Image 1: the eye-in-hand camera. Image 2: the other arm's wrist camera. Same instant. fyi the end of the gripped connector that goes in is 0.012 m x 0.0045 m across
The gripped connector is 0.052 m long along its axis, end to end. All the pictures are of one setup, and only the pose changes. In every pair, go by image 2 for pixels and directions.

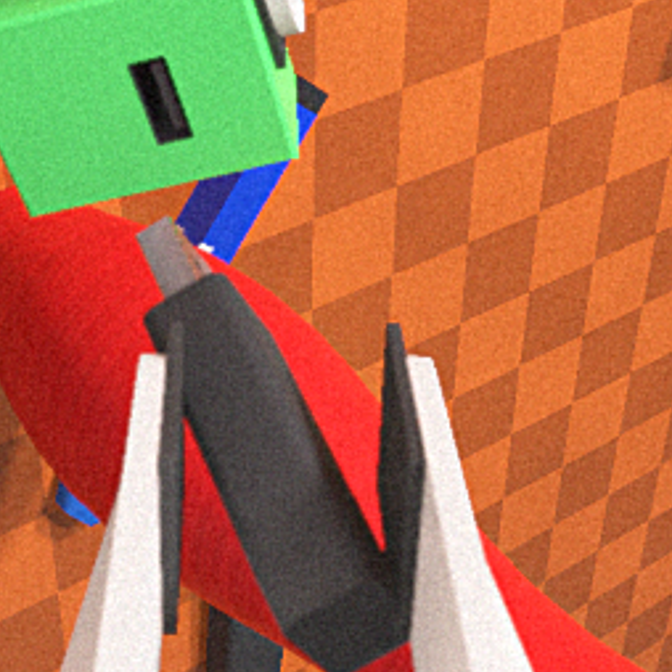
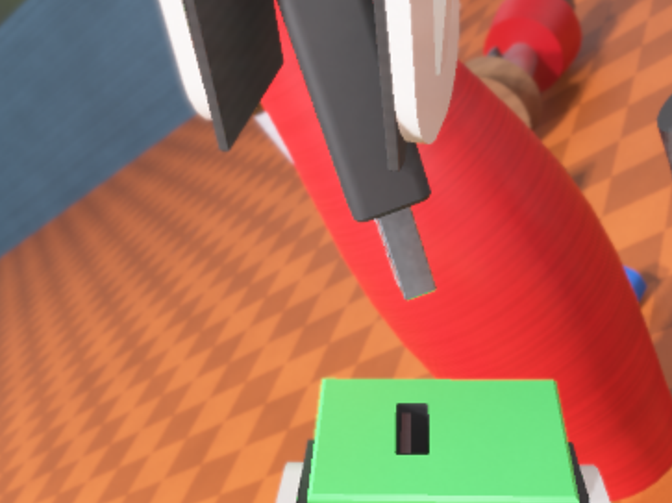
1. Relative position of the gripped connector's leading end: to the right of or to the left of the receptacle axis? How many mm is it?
0.1 mm right

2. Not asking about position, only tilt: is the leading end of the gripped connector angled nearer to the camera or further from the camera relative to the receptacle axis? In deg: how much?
12 degrees nearer

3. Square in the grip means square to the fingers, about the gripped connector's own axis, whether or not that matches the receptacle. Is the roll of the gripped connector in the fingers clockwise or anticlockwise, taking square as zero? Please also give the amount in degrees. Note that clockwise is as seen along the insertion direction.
25 degrees anticlockwise

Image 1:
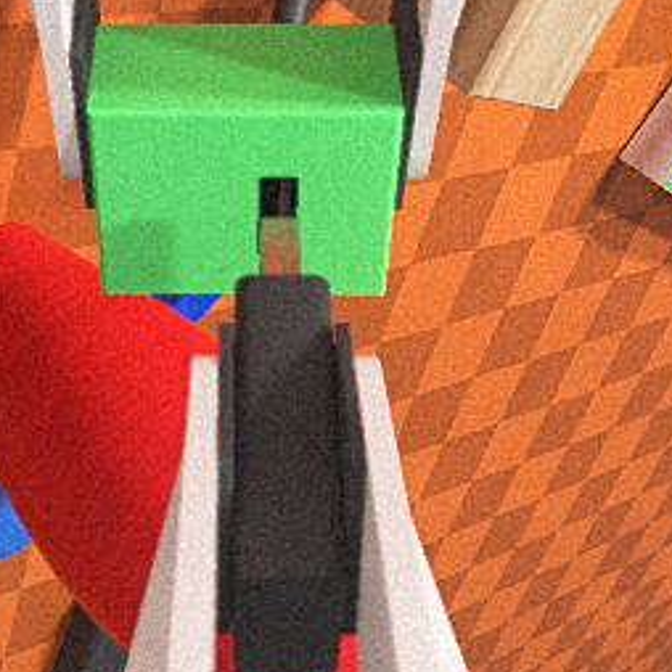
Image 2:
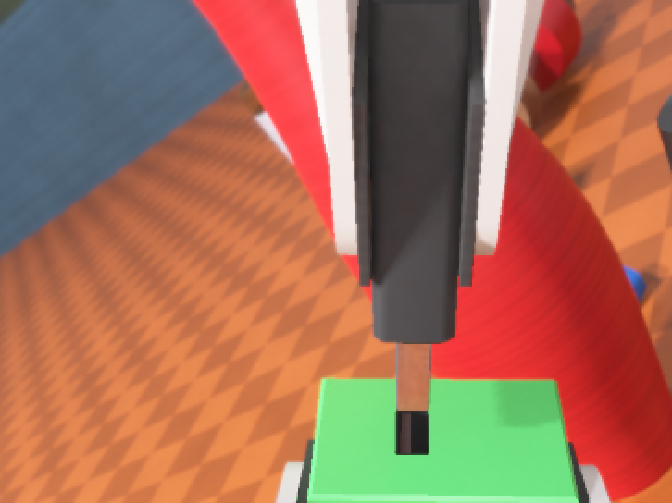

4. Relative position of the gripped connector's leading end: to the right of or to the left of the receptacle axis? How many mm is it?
0.0 mm

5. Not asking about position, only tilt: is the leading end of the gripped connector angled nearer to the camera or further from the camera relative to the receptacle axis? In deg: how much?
0 degrees

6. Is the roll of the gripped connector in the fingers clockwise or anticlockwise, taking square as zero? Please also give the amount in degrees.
0 degrees

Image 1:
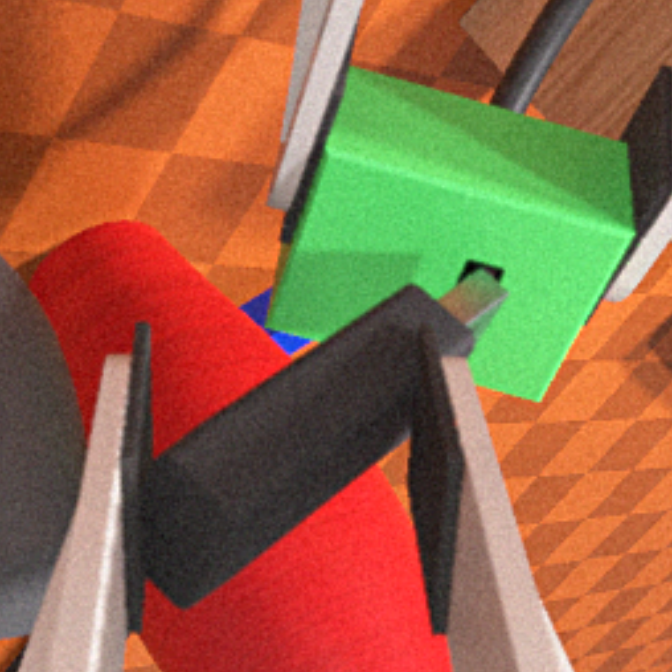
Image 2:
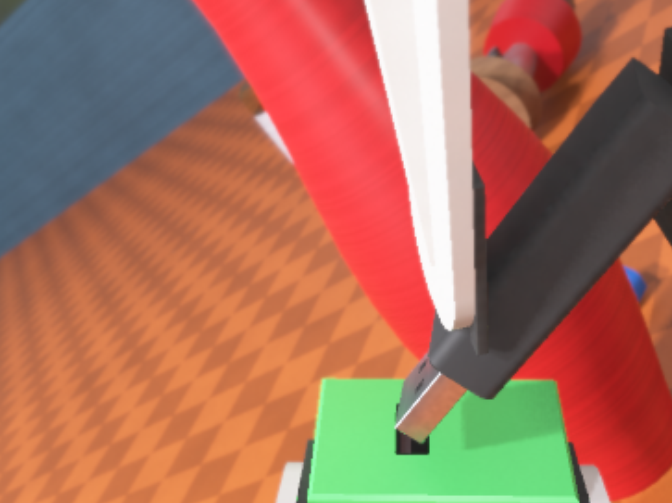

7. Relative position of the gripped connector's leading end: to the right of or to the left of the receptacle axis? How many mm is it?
0.1 mm left

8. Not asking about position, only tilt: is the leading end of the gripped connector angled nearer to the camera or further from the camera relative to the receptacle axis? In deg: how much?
1 degree further

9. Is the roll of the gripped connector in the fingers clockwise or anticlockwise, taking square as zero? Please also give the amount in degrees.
23 degrees clockwise

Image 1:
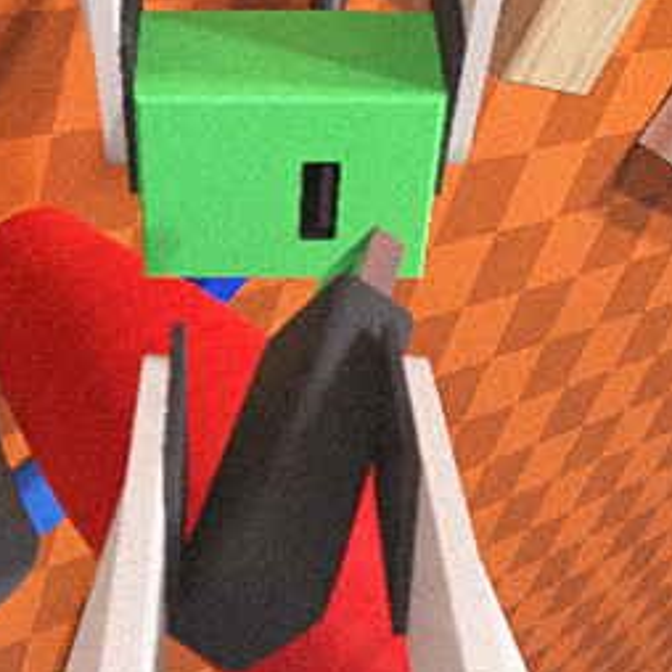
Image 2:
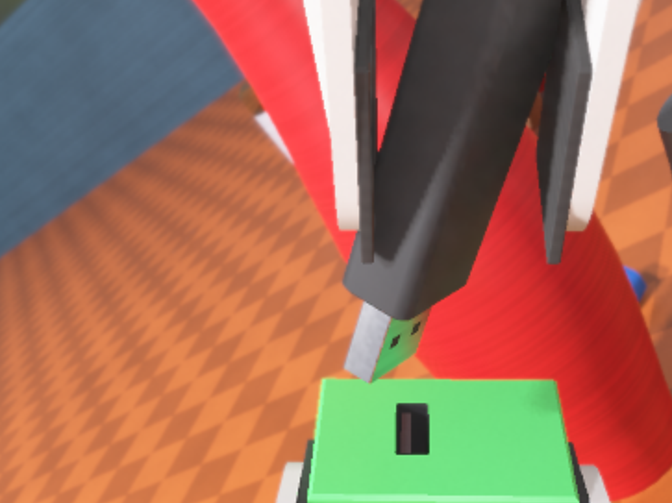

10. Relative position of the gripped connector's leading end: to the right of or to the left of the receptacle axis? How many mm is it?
4.5 mm left

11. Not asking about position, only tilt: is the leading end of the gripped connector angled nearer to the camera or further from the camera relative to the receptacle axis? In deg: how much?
1 degree further

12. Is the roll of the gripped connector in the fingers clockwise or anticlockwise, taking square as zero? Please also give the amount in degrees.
32 degrees clockwise
